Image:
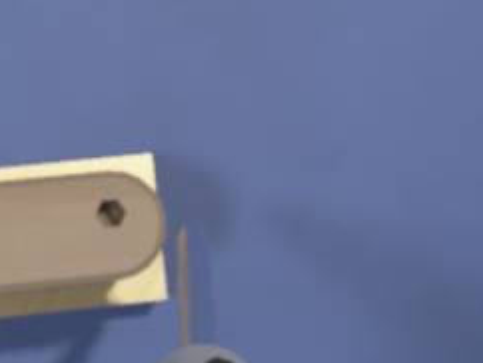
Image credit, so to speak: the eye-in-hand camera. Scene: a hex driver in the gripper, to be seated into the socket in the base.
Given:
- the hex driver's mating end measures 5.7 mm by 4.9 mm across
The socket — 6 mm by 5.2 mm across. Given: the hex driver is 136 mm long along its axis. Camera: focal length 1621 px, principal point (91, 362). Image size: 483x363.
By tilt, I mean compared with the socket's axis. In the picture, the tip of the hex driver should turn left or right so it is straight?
left
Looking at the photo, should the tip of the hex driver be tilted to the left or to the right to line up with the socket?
To the left.
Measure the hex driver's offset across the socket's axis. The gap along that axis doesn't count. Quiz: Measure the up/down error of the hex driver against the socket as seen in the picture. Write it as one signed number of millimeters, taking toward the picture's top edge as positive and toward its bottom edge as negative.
-4.5 mm
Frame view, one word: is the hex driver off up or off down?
down
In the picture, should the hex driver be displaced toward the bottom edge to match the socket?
No
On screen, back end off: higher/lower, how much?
Lower, 18°
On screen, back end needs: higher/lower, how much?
Higher, 18°
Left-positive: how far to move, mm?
14.4 mm
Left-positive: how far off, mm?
-14.4 mm
